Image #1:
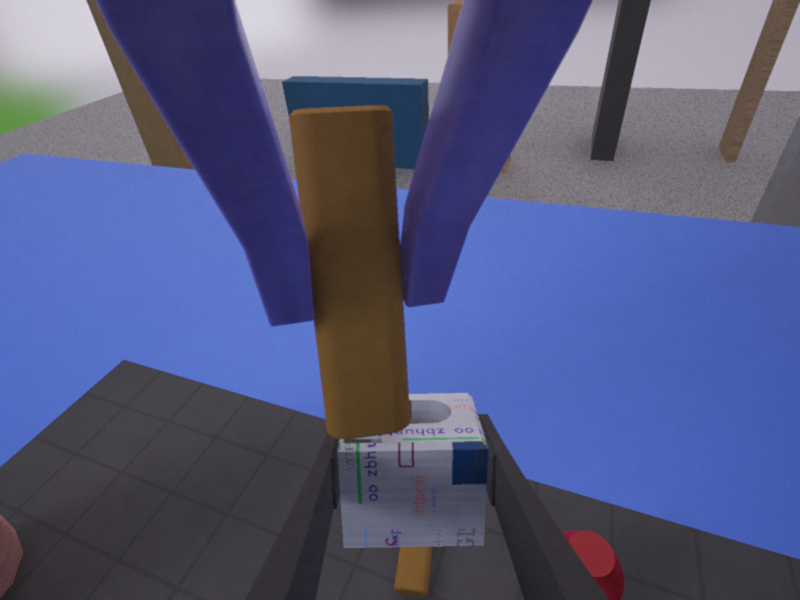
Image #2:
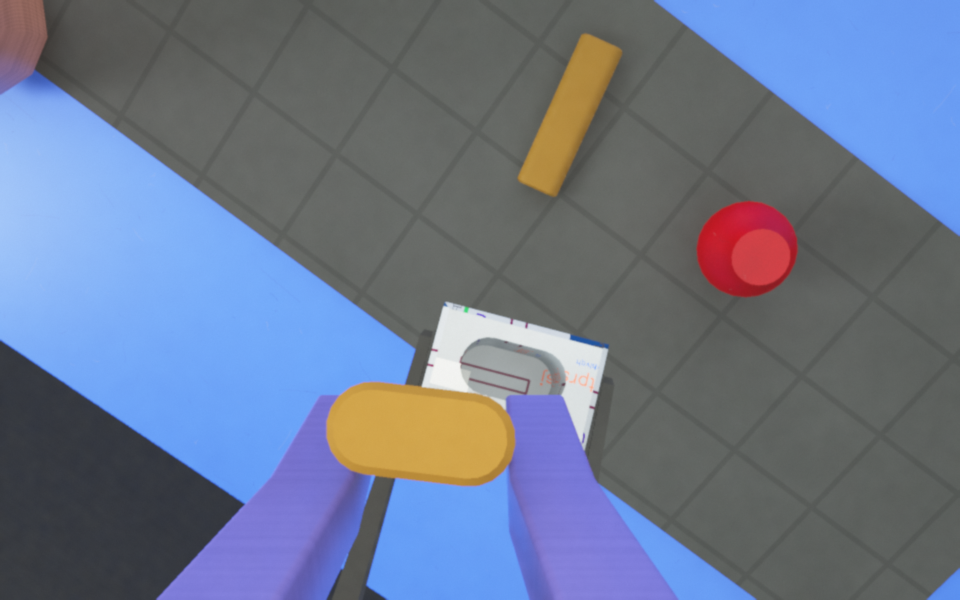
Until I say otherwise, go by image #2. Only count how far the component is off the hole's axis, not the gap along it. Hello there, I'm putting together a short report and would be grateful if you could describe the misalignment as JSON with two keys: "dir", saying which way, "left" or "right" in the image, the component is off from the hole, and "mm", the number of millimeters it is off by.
{"dir": "left", "mm": 13.8}
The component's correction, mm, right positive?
13.8 mm
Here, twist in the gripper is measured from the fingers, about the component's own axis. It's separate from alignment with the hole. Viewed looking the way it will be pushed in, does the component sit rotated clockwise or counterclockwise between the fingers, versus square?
clockwise
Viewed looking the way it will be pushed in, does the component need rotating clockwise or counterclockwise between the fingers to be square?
counterclockwise
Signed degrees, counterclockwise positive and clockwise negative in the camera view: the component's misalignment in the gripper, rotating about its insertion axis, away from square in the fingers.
-7°
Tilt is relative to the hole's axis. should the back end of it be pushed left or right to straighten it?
right
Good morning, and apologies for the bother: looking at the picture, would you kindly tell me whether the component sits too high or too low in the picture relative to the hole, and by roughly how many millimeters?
Too low, by 10.8 mm
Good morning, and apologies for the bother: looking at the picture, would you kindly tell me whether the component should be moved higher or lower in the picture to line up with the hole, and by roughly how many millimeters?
Higher, by 10.8 mm
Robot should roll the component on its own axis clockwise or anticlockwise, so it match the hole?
clockwise
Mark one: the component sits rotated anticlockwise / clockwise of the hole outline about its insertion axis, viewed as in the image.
anticlockwise
